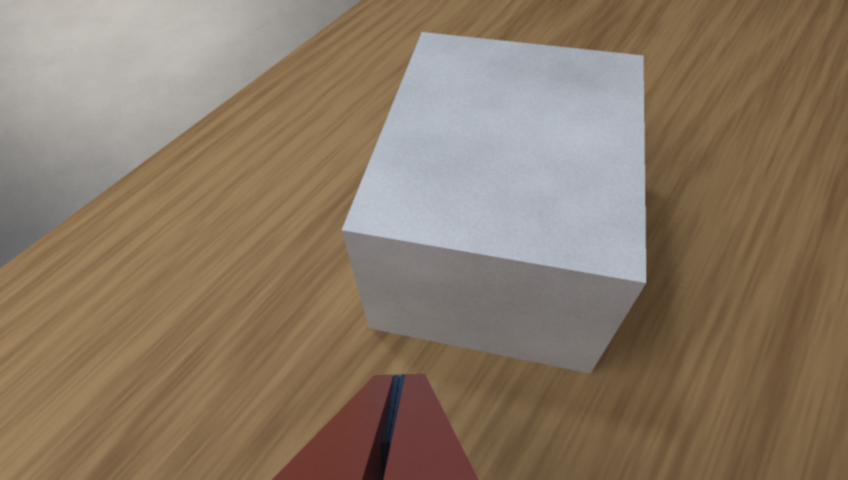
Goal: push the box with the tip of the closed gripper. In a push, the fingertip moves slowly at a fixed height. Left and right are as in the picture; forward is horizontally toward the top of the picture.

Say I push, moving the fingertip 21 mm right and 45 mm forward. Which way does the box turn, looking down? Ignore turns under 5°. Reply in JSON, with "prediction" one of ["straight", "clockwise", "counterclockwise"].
{"prediction": "straight"}

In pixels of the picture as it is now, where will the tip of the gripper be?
(471, 248)

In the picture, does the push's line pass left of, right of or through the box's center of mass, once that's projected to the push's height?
Through it

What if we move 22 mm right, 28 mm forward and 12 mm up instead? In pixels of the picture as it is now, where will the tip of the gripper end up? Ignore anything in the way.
(480, 274)
